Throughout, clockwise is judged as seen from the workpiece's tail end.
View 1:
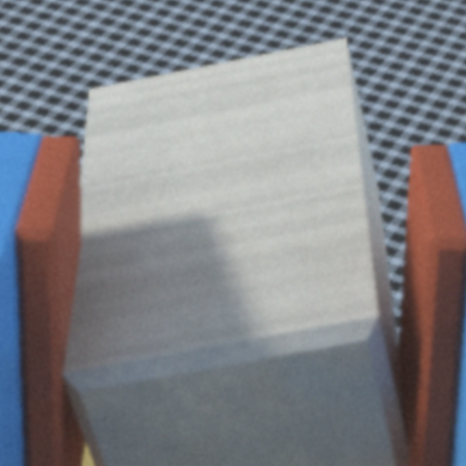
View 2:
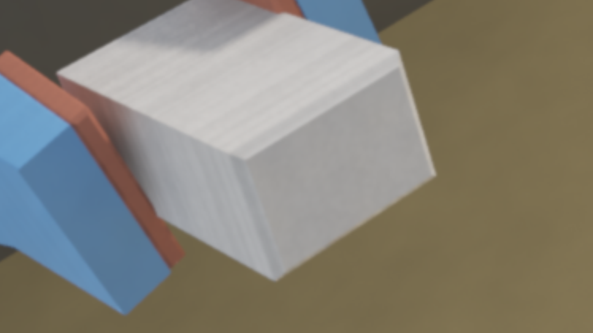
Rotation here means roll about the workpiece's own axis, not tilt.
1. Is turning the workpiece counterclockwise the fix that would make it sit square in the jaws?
no
